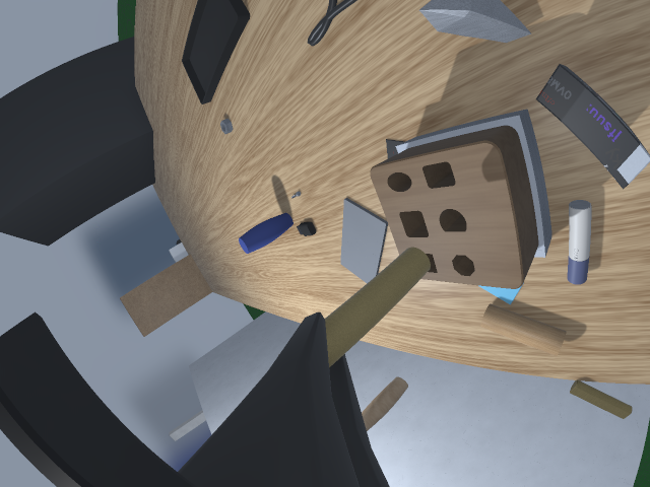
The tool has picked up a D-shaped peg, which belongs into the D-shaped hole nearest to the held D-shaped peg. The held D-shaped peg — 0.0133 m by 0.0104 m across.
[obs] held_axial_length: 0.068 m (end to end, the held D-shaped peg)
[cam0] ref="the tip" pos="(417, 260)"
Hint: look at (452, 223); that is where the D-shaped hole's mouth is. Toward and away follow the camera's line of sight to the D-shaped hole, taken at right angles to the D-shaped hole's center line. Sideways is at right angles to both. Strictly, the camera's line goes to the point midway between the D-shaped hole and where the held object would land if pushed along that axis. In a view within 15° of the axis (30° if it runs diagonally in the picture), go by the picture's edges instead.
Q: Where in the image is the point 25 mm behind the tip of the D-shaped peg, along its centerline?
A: (381, 294)
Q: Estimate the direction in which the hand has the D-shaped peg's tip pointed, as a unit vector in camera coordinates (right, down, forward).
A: [0.71, -0.46, 0.53]
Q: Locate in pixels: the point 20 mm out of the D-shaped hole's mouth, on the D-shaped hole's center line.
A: (433, 243)
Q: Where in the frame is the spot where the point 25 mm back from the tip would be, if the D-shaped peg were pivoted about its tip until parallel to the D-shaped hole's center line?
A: (380, 296)
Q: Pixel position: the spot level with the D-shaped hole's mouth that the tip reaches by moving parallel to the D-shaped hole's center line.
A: (451, 225)
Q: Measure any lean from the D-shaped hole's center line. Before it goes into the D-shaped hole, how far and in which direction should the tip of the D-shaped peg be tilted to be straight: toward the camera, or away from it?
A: 3° toward the camera
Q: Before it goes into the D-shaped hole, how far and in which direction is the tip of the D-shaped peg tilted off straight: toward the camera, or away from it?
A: 3° away from the camera
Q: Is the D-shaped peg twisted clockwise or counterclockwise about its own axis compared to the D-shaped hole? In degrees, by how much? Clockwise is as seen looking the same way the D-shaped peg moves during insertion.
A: 4 degrees counterclockwise
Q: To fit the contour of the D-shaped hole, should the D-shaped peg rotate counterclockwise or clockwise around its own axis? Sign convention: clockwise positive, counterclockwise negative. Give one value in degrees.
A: 4
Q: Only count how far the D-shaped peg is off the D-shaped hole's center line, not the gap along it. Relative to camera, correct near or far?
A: Near
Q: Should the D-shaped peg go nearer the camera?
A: Yes
